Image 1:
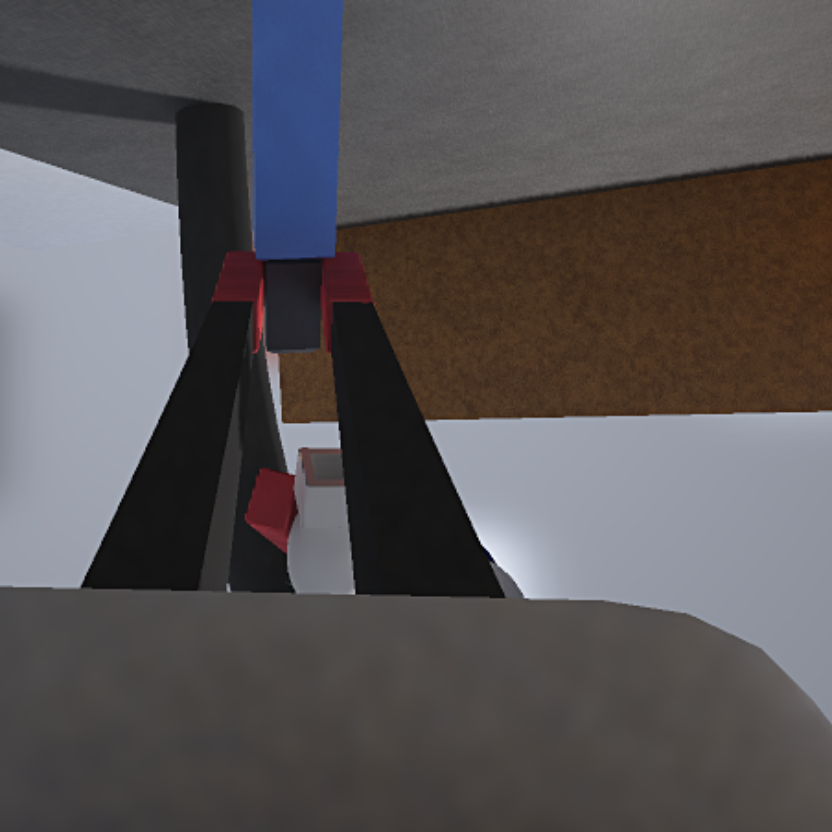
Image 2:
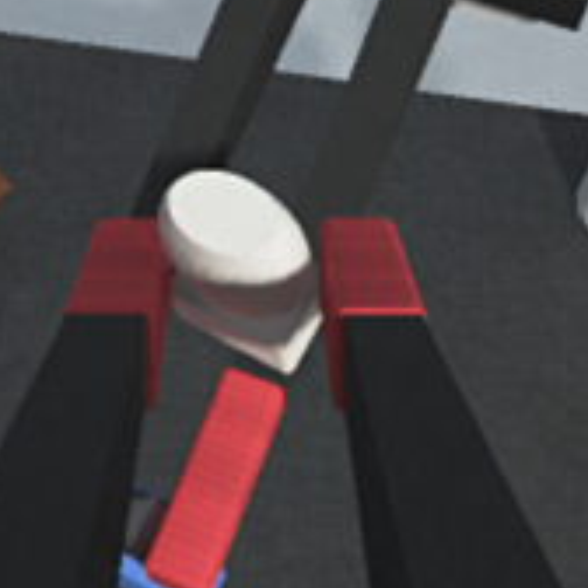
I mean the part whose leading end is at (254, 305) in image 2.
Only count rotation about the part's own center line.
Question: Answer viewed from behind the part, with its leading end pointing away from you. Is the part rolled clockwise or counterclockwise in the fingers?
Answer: clockwise

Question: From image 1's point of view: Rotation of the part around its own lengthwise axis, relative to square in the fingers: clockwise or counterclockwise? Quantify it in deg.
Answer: counterclockwise, 30 degrees

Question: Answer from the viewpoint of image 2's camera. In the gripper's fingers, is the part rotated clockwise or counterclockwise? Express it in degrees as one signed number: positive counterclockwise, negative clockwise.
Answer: -30

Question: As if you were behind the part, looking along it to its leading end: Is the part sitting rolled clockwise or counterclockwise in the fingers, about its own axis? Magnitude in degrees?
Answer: clockwise, 30 degrees
